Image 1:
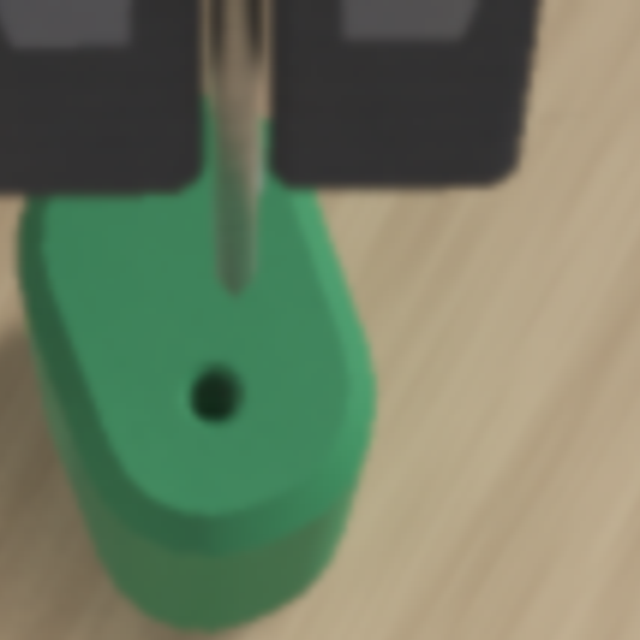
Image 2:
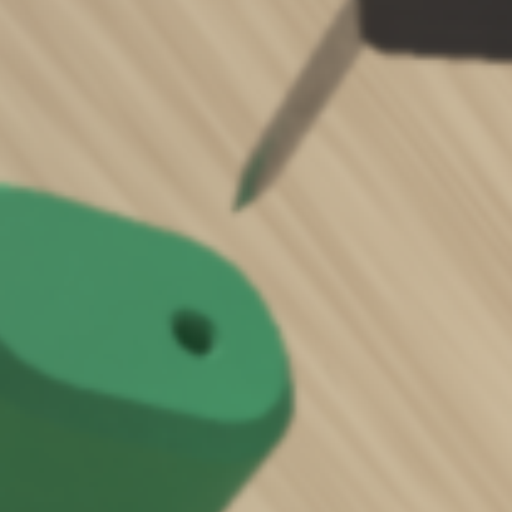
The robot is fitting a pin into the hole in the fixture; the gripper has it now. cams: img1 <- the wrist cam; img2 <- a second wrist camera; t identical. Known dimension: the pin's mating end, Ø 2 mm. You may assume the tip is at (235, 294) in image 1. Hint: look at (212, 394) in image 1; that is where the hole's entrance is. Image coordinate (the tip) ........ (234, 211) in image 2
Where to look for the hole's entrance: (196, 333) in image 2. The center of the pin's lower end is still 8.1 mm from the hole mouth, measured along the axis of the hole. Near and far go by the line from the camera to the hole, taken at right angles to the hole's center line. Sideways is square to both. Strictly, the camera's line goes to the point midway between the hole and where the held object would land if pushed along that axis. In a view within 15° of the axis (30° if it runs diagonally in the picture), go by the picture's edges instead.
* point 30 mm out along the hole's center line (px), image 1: (225, 90)
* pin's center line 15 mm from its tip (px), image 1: (235, 135)
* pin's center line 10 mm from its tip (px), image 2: (321, 75)
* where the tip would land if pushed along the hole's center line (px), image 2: (173, 306)
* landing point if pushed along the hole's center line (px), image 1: (231, 360)

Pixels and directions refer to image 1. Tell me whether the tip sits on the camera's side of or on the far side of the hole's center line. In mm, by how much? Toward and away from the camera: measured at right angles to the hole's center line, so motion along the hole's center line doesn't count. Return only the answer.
2 mm to the far side

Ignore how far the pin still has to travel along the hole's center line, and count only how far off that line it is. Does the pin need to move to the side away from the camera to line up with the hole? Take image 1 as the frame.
No

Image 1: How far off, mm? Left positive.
-1 mm

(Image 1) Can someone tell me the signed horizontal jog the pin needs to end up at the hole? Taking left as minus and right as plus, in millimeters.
-1 mm

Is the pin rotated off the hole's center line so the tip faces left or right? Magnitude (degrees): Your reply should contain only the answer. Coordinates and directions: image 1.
2° right

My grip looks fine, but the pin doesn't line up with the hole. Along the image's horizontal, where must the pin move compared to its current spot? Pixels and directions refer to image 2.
To the right of it.
